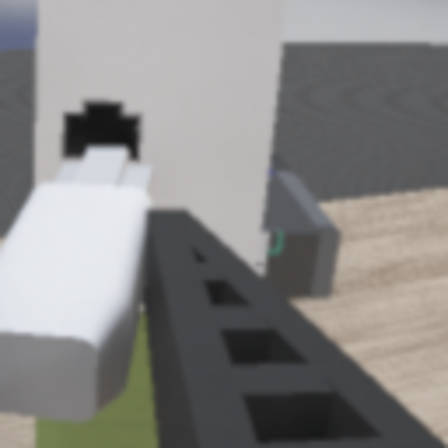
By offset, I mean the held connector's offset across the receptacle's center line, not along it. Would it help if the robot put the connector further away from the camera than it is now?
Yes
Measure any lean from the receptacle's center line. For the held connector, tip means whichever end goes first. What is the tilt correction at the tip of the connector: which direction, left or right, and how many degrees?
Left, 9°
